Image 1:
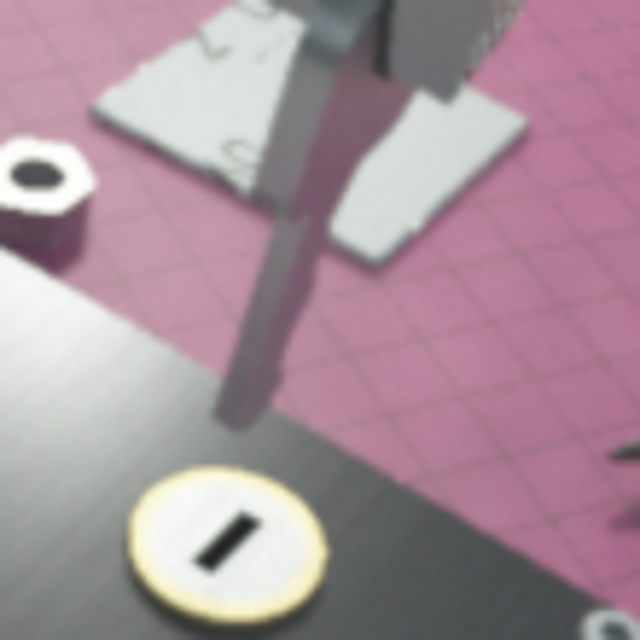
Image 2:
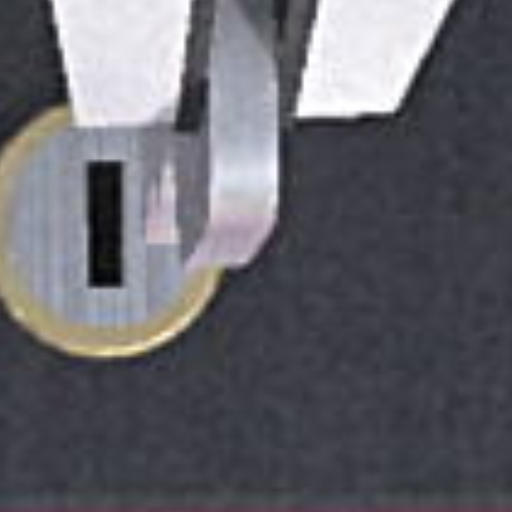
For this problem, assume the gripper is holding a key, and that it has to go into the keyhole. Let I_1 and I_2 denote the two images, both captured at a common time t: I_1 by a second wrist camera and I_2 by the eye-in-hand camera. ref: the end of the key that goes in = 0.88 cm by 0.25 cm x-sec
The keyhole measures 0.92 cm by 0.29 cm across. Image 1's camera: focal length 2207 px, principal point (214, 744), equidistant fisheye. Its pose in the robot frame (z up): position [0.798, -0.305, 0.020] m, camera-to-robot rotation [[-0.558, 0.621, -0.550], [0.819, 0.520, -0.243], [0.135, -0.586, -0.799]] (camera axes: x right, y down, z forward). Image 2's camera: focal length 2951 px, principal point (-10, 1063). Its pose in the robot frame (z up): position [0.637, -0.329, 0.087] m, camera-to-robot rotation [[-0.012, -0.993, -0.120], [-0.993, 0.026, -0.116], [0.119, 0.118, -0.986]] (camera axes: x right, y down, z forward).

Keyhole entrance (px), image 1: (227, 542)
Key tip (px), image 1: (241, 419)
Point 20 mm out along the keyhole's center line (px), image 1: (259, 391)
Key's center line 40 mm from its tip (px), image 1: (358, 80)
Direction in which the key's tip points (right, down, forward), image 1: [-0.21, 0.53, 0.82]
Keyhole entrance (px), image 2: (105, 224)
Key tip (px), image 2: (158, 185)
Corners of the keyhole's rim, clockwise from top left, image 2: (85, 160), (124, 160), (125, 288), (86, 288)
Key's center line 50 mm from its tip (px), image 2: (234, 11)
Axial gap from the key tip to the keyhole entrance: 15.9 mm
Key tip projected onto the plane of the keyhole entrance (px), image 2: (120, 222)
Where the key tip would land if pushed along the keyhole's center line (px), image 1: (216, 537)

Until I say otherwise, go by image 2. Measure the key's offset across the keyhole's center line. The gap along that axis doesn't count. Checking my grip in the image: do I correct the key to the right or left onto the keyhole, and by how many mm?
Left, 1.1 mm

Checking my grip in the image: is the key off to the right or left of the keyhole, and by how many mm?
Right, 1.1 mm

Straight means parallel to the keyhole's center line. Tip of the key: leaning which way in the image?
Right

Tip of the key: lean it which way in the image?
Left

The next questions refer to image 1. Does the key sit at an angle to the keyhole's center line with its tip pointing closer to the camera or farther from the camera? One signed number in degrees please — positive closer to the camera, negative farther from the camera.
-2.5

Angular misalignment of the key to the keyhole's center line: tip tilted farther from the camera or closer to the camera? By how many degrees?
Farther, 2.5 degrees

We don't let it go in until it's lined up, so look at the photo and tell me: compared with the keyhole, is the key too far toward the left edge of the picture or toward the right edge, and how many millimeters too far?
Toward the left edge, 1.1 mm

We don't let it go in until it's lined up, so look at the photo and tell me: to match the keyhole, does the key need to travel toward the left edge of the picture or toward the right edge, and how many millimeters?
Toward the right edge, 1.1 mm
